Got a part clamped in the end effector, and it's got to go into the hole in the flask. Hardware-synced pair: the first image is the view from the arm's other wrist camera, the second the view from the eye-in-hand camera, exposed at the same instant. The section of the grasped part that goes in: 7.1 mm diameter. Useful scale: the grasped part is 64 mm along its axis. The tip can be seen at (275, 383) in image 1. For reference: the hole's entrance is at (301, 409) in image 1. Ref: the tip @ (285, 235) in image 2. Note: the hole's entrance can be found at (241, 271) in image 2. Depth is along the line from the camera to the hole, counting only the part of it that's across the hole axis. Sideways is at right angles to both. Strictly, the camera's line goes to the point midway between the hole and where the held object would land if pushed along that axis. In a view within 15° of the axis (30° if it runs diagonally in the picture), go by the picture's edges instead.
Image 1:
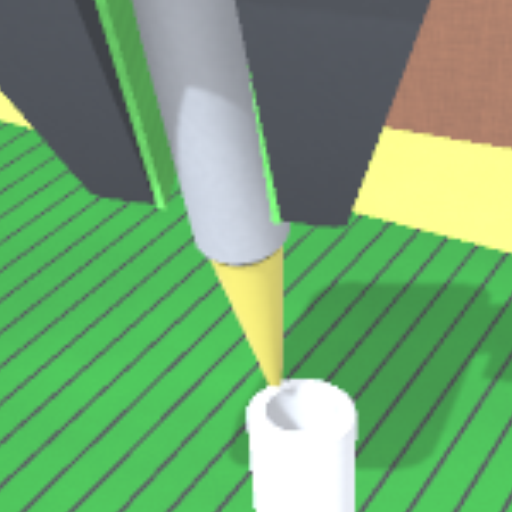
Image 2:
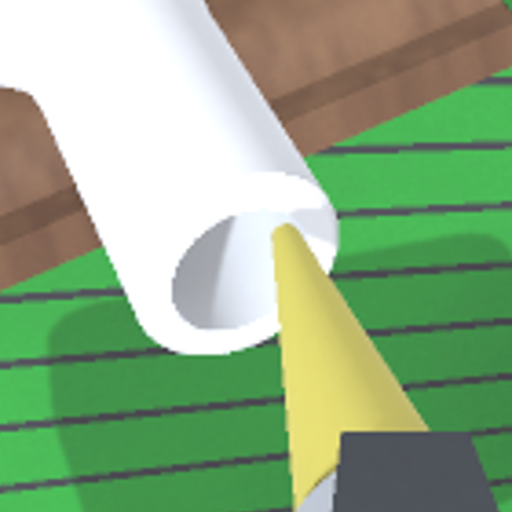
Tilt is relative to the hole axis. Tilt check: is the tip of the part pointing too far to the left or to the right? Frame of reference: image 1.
right

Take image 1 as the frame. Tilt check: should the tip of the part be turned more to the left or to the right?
left

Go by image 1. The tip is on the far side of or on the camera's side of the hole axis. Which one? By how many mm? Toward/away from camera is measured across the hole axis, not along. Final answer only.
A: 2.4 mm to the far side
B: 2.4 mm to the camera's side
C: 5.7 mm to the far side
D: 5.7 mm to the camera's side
A

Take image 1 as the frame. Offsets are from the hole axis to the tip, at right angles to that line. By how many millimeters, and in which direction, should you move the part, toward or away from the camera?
2.4 mm toward the camera

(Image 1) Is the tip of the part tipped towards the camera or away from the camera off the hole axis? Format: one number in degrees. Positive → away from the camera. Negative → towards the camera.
9
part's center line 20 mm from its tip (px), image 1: (239, 218)
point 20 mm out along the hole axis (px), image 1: (294, 226)
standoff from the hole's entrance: 1.6 mm
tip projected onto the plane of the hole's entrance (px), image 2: (272, 214)
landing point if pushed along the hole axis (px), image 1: (276, 395)
